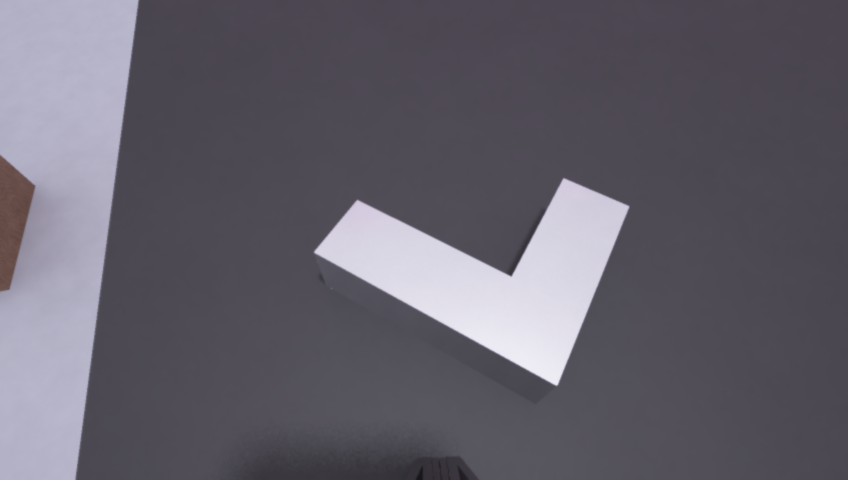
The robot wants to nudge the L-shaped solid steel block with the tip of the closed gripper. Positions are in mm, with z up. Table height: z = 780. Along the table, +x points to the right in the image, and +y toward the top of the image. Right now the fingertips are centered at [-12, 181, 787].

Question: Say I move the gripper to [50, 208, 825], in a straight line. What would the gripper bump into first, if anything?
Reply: Nothing
